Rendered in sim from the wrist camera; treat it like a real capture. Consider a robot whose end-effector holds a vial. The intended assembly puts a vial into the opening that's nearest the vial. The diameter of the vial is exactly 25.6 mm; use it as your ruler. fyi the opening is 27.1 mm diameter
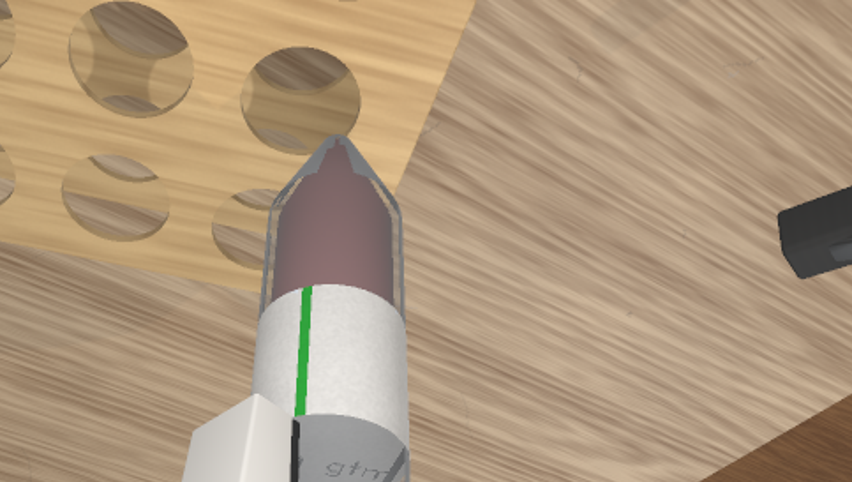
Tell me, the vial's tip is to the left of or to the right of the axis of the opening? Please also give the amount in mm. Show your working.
Tip at x=337, y=147, opening at x=300, y=103
Gap along the axis ≈ 22.2 mm
Pushed straight in, it lands at x=336, y=87
Its miss has a component of 35.8 px right
Scale that way ≈ 4.47 px/mm
Offset = 35.8 / 4.47 = 8.0 mm
Answer: 8.0 mm right
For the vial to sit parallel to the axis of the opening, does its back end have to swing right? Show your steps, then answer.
Tip at x=337, y=147
50 mm back along its center line: x=331, y=332
If it were straight, that would be at x=340, y=322
The difference has a component of 8.7 px left
At about 5.82 px/mm, that's 8.7 / 5.82 = 1.5 mm
Its back end leans asin(1.5 / 50) = 2° that way, so its tip points right
Answer: Yes
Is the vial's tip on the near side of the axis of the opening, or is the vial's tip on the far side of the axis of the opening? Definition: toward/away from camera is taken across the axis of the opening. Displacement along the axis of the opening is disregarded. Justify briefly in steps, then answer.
Tip at x=337, y=147, opening at x=300, y=103
Gap along the axis ≈ 22.2 mm
Pushed straight in, it lands at x=336, y=87
Its miss has a component of 16.2 px to the near side
Scale that way ≈ 4.07 px/mm
Offset = 16.2 / 4.07 = 4.0 mm
Answer: Near side
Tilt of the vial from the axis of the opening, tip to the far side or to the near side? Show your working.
If it were straight, the vial would be seen about 35° from end-on
It's seen about 38° from end-on
Its back end leans 38 - 35 = 3° to the far side, so its tip points to the near side
Answer: Near side
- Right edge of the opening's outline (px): x=360, y=103
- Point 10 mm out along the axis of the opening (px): x=299, y=129
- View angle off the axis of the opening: 32 degrees
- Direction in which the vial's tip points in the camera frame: [0.05, -0.82, 0.57]
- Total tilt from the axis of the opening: 3 degrees
